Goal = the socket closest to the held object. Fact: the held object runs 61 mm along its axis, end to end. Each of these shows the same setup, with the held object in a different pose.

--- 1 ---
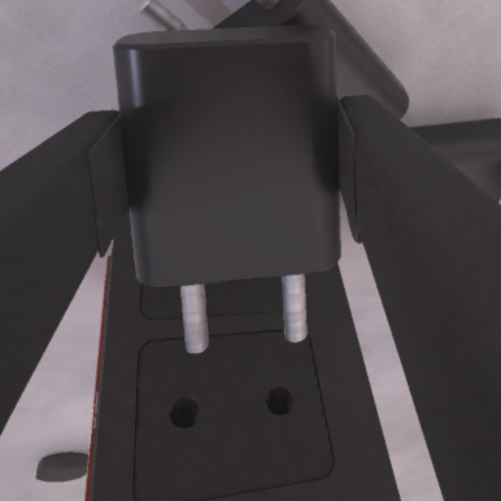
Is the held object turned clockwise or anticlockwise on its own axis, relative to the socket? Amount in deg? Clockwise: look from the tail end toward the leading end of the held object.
clockwise, 10°
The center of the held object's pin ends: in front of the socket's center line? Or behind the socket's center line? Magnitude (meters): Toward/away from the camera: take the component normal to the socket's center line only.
behind, 0.0051 m
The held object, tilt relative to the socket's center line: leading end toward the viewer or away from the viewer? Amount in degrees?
toward, 19°
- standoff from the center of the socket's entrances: 0.0136 m

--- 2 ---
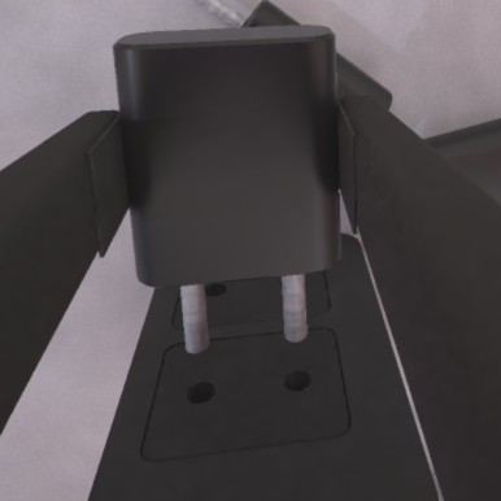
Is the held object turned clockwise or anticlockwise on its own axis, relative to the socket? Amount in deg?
0°
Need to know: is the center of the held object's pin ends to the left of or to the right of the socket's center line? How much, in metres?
0.0000 m
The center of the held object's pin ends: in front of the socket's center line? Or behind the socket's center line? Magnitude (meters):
0.0000 m
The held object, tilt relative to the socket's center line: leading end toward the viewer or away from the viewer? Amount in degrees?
0°
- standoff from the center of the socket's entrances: 0.0097 m
